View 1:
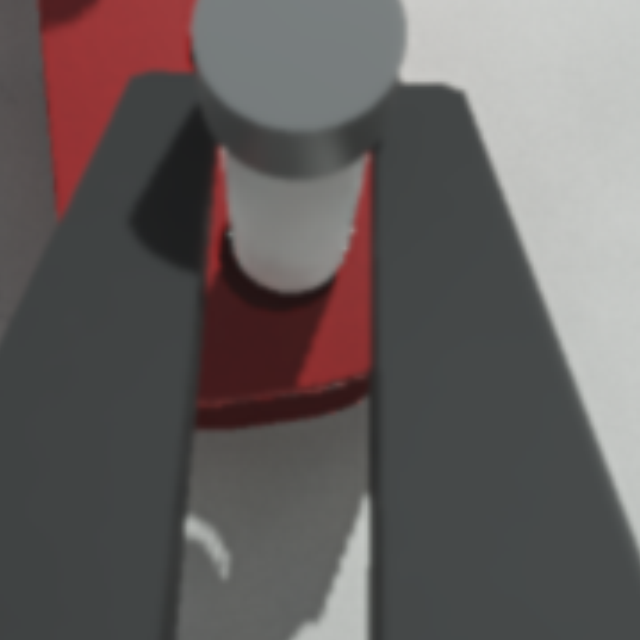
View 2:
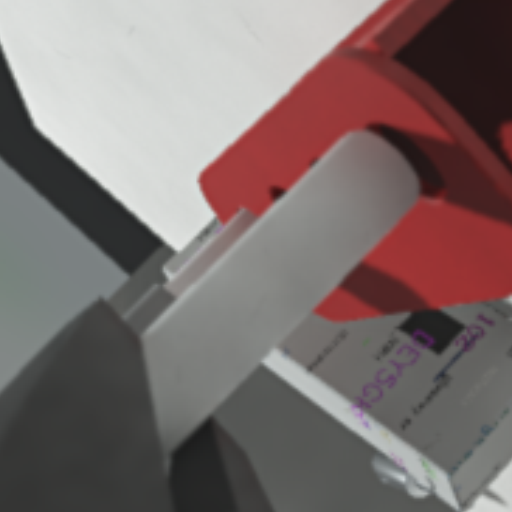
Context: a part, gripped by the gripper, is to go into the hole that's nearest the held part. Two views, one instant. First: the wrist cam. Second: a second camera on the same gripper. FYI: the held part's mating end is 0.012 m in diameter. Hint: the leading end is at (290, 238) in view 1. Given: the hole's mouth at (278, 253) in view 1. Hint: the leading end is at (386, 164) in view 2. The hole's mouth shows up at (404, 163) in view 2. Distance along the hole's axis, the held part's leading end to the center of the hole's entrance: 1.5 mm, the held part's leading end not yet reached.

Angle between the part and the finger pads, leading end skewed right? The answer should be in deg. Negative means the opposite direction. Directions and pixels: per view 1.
0
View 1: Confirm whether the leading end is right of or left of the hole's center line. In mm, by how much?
right, 1 mm
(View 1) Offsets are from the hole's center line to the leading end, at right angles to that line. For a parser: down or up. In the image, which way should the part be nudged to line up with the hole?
down
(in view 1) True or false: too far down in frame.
False
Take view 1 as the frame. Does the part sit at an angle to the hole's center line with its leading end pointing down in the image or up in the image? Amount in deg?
0 deg
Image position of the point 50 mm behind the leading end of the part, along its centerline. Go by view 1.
(298, 72)
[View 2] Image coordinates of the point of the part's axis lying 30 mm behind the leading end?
(217, 333)
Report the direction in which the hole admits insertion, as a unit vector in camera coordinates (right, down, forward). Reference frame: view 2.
[0.70, -0.70, 0.10]
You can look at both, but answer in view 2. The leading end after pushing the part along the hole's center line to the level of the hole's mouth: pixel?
(393, 156)
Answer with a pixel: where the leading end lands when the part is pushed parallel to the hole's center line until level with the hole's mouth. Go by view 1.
(290, 241)
